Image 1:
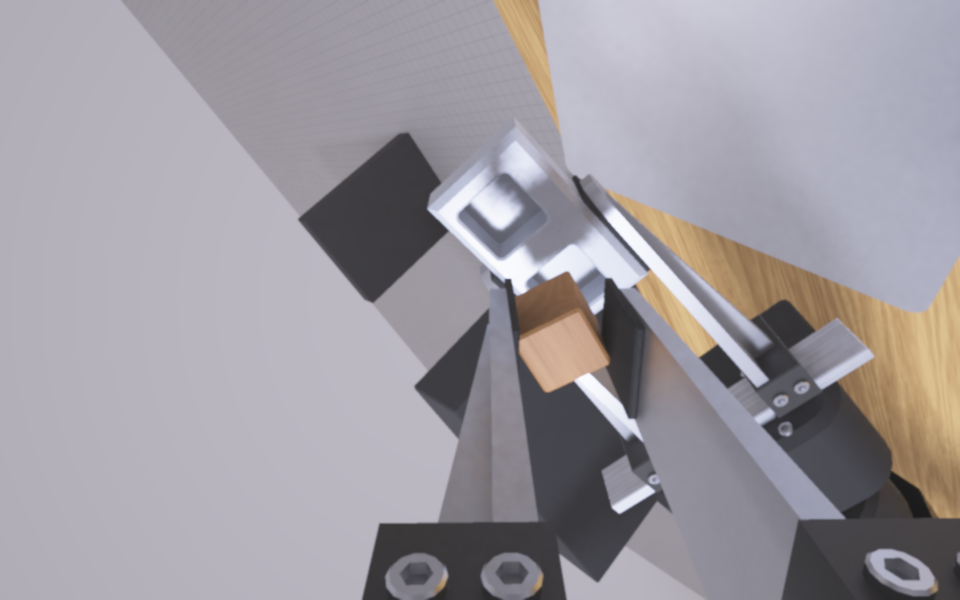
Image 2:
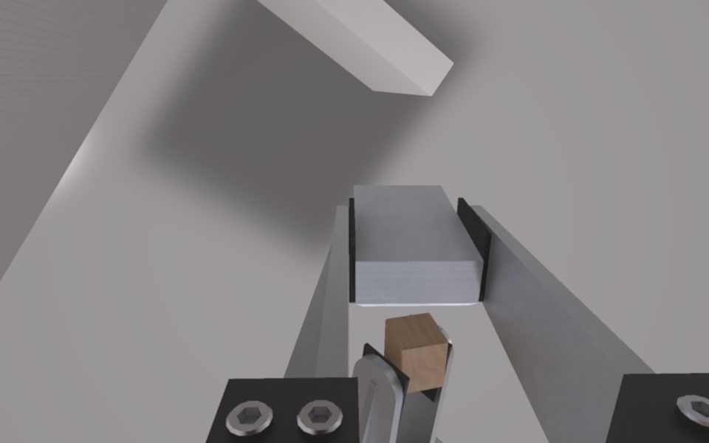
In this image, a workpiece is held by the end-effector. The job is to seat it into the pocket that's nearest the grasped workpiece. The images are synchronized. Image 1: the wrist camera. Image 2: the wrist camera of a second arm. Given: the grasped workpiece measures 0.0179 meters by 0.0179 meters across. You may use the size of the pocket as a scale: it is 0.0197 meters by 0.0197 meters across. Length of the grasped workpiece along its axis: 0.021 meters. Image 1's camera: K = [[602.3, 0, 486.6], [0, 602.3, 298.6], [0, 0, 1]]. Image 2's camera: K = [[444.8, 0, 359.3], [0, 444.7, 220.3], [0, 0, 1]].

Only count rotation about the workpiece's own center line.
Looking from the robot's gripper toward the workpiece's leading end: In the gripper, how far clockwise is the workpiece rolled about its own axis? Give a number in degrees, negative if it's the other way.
-30.1
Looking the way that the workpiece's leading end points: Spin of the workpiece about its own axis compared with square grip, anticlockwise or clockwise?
Anticlockwise
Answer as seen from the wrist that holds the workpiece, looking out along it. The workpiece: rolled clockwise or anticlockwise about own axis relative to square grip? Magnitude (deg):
Anticlockwise, 30.1°
